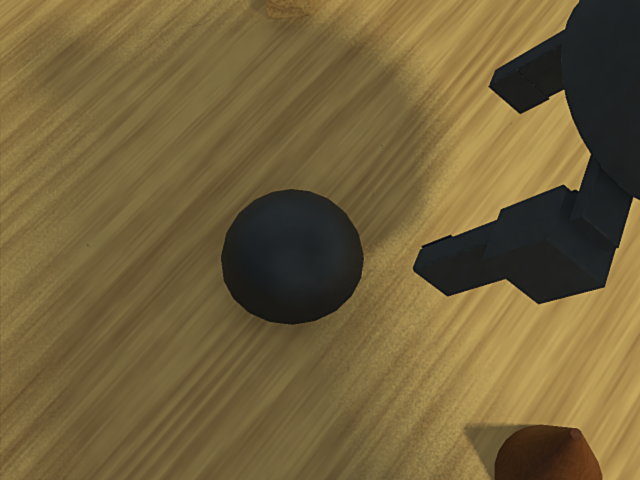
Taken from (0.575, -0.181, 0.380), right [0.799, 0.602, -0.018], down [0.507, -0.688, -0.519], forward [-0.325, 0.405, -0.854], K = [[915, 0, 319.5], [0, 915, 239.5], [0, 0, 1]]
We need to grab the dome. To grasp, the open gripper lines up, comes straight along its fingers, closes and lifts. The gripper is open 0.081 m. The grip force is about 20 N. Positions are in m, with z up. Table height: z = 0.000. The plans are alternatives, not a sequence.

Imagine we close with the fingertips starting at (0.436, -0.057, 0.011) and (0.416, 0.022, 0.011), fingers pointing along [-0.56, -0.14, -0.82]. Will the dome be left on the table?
No.

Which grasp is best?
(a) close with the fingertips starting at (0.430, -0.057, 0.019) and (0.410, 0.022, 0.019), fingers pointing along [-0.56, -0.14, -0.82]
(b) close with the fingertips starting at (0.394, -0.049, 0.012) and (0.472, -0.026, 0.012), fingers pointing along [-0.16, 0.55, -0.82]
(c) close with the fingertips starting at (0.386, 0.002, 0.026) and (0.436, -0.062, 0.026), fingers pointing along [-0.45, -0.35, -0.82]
(a)
